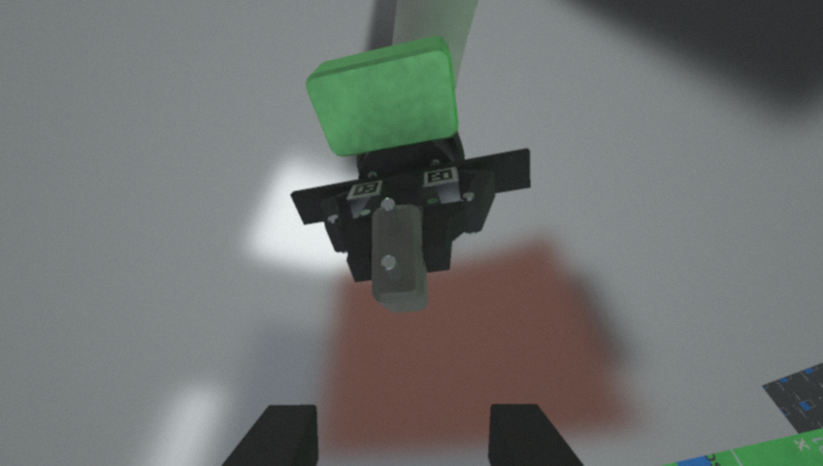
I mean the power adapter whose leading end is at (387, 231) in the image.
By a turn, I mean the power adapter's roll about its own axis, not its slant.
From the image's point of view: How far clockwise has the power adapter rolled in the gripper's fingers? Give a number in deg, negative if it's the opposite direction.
+3
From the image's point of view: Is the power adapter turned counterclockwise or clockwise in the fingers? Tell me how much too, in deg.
Clockwise, 3°
